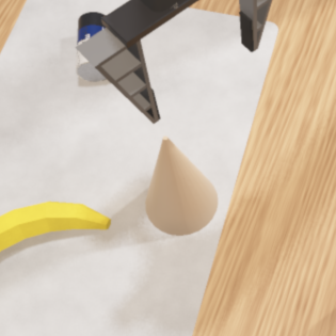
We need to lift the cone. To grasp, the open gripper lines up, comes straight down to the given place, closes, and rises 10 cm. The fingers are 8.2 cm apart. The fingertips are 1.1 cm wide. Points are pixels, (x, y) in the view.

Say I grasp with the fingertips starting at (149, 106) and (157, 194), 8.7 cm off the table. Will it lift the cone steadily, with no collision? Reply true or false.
false
